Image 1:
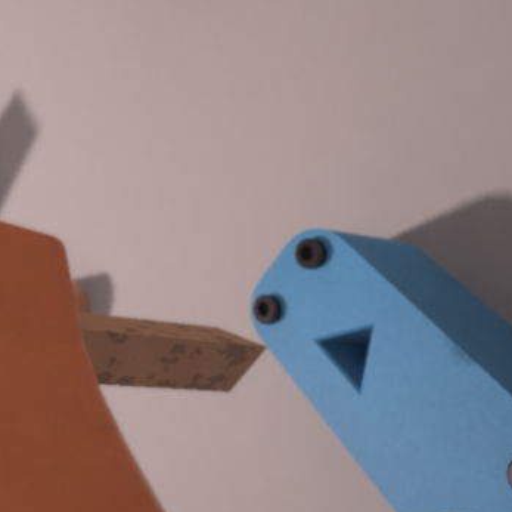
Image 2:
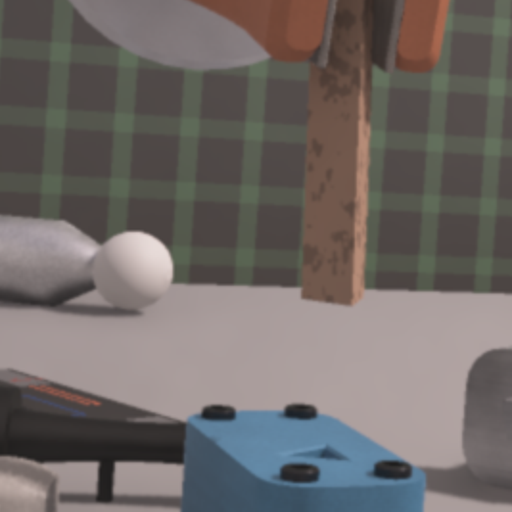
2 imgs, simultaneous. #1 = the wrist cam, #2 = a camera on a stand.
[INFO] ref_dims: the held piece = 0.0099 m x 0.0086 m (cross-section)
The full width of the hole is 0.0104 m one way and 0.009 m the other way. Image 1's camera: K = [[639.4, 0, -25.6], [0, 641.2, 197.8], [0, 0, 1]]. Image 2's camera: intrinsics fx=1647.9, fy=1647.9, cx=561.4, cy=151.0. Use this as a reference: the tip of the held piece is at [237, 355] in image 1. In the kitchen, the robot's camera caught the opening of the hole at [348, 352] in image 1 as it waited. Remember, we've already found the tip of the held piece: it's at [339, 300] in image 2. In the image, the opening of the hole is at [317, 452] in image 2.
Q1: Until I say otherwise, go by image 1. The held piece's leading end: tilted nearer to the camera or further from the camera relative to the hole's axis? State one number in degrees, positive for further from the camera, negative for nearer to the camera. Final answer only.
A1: +1
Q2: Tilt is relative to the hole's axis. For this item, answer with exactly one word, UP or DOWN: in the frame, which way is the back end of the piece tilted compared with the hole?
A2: UP
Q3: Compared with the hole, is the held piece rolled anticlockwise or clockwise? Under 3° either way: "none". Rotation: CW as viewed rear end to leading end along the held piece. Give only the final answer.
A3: Clockwise
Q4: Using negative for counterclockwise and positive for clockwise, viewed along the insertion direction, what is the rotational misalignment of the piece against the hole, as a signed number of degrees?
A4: +30°
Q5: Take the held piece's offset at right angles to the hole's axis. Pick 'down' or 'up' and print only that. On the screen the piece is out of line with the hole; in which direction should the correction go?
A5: up
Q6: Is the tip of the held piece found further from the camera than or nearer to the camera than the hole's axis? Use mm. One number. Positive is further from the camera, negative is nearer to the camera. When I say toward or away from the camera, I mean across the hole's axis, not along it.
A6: +1.3
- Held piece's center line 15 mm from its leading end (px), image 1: [159, 348]
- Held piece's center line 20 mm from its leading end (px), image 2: [344, 167]
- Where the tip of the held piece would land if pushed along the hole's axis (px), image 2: [328, 452]
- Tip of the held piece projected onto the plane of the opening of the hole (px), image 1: [341, 359]
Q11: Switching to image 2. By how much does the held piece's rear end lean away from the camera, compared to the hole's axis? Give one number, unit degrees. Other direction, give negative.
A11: -1
